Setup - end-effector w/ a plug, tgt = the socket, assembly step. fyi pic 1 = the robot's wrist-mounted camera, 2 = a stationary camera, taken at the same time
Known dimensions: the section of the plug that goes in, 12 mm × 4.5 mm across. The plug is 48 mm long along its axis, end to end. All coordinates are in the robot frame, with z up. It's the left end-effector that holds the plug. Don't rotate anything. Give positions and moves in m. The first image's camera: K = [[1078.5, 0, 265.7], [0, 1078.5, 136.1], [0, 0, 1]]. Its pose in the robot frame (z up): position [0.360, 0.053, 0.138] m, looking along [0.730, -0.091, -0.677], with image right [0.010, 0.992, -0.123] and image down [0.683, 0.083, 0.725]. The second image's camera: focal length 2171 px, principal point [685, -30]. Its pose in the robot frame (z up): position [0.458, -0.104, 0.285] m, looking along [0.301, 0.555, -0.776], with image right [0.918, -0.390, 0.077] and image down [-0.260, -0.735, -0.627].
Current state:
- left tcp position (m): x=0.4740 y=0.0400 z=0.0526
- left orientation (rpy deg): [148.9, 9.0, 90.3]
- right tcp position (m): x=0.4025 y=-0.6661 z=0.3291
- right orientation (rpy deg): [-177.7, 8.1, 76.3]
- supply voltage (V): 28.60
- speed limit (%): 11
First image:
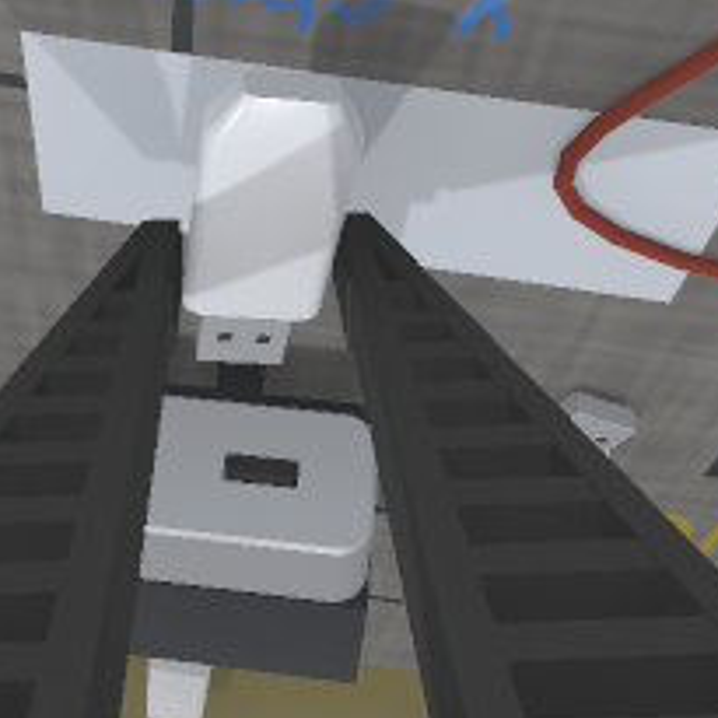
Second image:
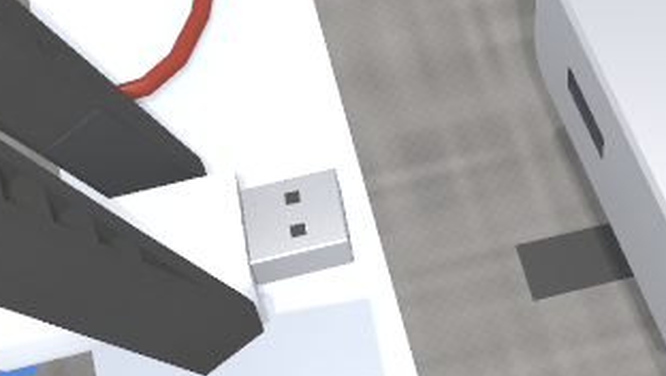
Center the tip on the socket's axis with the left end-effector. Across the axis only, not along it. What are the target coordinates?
x=0.4740 y=0.0430 z=0.0544
